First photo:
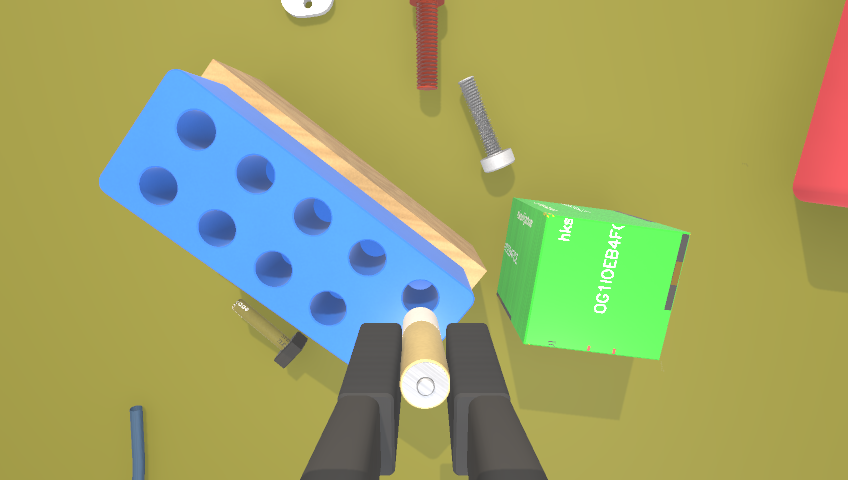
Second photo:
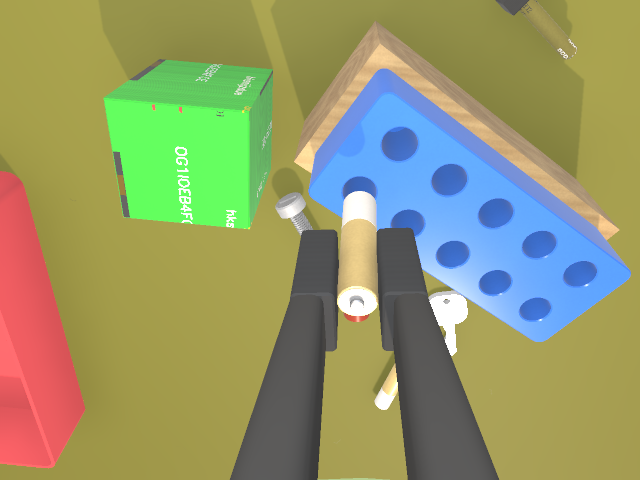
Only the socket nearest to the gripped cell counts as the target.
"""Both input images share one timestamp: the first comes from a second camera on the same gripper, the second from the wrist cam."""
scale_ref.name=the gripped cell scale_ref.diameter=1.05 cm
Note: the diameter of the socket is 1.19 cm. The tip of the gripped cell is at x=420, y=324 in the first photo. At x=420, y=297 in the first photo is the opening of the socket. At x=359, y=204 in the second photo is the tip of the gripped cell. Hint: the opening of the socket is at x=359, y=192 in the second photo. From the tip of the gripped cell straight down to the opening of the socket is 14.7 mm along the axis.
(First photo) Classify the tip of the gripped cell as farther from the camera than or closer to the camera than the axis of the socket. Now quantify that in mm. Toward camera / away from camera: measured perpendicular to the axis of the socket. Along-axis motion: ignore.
3 mm farther
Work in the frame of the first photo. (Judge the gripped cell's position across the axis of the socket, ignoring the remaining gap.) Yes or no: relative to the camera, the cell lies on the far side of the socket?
Yes
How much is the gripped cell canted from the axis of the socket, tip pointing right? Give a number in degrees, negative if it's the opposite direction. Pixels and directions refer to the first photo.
-1
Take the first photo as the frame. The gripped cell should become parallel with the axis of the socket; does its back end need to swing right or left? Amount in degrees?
1° left
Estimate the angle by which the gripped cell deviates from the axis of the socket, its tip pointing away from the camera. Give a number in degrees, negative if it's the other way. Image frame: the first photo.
+6
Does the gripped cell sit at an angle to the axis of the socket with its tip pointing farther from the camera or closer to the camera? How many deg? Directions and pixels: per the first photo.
6° farther
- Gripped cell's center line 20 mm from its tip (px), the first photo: x=422, y=346
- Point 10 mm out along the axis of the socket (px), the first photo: x=420, y=308
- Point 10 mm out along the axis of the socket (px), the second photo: x=359, y=206
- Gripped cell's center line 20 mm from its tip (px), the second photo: x=358, y=243
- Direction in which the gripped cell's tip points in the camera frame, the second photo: [0.08, -0.62, 0.78]
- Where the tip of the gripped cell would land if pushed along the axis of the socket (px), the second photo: x=359, y=184
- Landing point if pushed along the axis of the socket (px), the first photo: x=420, y=307
